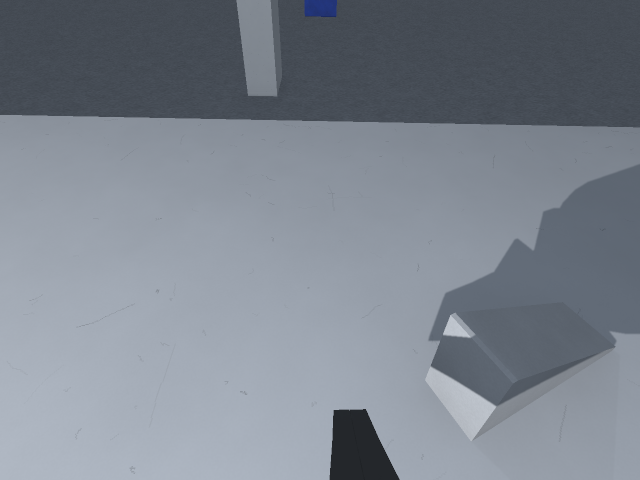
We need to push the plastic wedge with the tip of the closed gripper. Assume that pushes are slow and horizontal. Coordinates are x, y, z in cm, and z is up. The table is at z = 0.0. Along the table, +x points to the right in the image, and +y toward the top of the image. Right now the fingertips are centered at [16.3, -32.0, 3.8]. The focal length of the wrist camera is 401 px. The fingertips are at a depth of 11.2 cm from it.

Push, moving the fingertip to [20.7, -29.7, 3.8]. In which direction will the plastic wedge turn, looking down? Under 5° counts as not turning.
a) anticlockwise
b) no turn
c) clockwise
b

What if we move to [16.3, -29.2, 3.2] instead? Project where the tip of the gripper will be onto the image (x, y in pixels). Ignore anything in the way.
[343, 348]

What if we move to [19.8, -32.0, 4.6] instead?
[480, 414]

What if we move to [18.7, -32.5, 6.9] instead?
[469, 394]

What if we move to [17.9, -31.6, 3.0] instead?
[399, 425]

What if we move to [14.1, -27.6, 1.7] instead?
[282, 332]

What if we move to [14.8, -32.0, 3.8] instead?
[294, 426]

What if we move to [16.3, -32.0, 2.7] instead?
[346, 442]

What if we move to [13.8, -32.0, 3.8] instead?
[258, 427]
